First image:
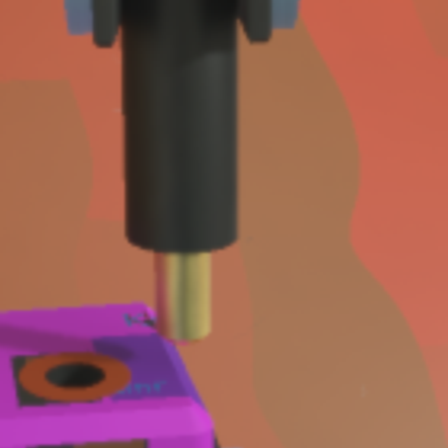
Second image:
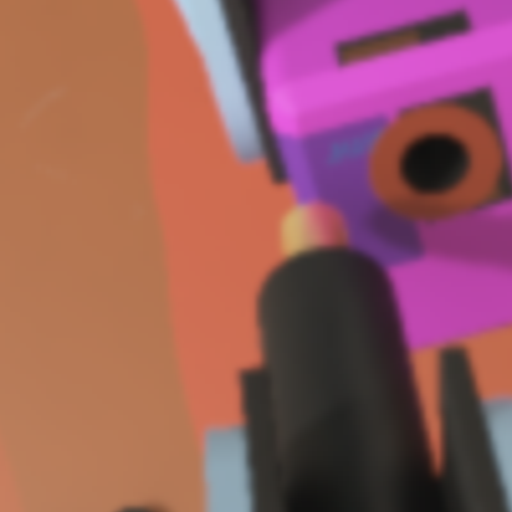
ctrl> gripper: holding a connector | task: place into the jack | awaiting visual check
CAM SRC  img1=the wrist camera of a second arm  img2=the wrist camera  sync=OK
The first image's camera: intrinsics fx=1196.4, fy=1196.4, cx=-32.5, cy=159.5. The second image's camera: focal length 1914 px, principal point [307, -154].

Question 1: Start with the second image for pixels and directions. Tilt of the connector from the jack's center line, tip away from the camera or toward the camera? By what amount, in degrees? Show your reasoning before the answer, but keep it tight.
If it were straight, the connector would be seen about 34° from end-on
It's seen about 35° from end-on
Its back end leans 35 - 34 = 1° away from the camera, so its tip points toward the camera
So: 1 degree toward
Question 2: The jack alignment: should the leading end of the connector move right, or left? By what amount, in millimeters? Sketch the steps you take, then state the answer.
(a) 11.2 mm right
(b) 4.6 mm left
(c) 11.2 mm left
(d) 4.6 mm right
Tip at [312, 225], jack at [434, 163]
Gap along the axis ≈ 3.2 mm
Pushed straight in, it lands at [308, 203]
Its miss has a component of 132.0 px left
Scale that way ≈ 11.77 px/mm
Offset = 132.0 / 11.77 = 11.2 mm
So: a
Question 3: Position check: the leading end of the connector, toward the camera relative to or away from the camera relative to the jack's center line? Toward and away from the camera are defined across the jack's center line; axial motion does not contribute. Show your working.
The second image: tip at [312, 225], jack at [434, 163]
The first image: tip at [182, 337], jack at [75, 375]
Let g be the gap along the axis, d the offset away from the second image's camera, and s the offset to the right in the second image
s ≈ -11.2 mm
In the second image it looks 2.1 mm out along the axis: 0.55 g + 0.83 d + 0.05 s = 2.1
In the first image it looks 3.7 mm out along the axis: 0.9 g + 0.44 d - 0.03 s = 3.7
Solving: g = 3.2 mm, d = 1.1 mm
So: away
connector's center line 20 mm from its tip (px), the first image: [180, 148]
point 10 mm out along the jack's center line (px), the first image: [71, 284]
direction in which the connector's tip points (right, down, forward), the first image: [0.06, 0.96, 0.26]
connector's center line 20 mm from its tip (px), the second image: [339, 379]
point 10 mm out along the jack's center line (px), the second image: [454, 230]
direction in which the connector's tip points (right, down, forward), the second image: [-0.10, -0.39, 0.92]
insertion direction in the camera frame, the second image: [-0.09, -0.38, 0.92]
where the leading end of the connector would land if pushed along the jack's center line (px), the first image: [182, 365]
